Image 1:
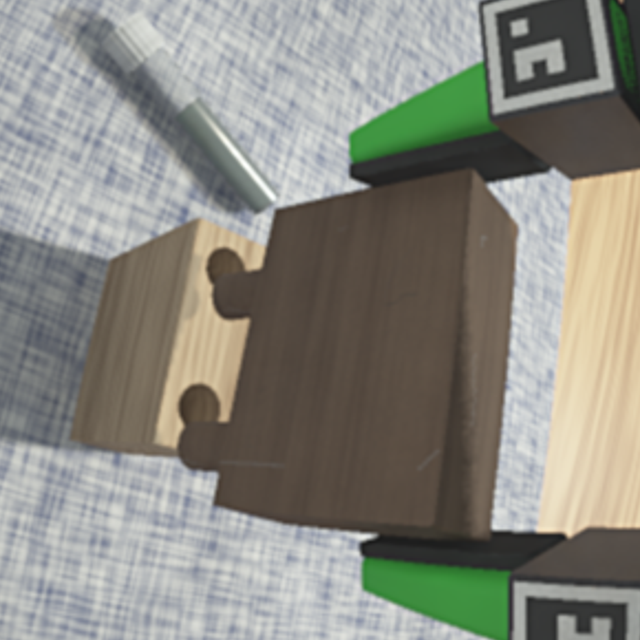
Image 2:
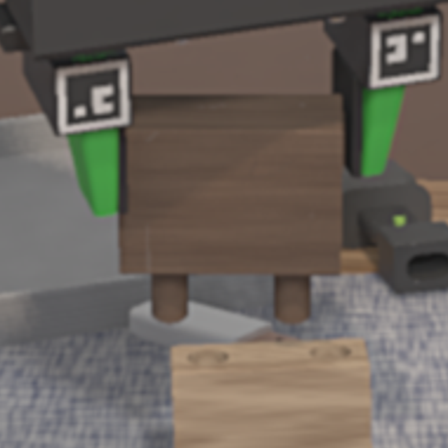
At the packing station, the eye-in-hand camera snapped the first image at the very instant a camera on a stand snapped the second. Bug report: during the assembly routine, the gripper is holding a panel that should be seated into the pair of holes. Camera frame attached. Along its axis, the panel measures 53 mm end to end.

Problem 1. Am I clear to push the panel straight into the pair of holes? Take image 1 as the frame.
Not yet. Swing the panel's rear end 4° up in the image and 11° toward the camera, pivoting on its leading end. Roll it 4° counterclockwise, as seen from its rear end. Move the panel 0.0058 m up in the image and 0.0073 m away from the camera. Then push it straight in.

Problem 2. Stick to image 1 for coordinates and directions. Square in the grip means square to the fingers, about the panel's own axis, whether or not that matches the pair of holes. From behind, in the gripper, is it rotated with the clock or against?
with

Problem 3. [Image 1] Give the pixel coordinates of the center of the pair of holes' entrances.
(212, 337)

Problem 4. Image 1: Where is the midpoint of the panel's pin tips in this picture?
(209, 370)

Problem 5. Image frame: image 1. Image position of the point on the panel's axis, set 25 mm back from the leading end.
(320, 363)

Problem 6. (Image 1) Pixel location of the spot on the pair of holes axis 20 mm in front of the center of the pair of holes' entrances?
(274, 324)

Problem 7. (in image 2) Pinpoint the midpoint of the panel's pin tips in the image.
(231, 315)

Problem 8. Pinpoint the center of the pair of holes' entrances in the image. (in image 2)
(269, 354)

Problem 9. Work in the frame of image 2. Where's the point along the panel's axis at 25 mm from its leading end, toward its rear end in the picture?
(230, 221)

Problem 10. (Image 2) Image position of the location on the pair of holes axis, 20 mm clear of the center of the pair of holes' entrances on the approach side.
(266, 272)

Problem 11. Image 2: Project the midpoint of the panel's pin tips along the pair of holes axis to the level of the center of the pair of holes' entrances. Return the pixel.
(232, 349)

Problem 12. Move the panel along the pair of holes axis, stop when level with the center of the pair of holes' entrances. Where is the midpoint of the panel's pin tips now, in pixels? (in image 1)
(186, 373)
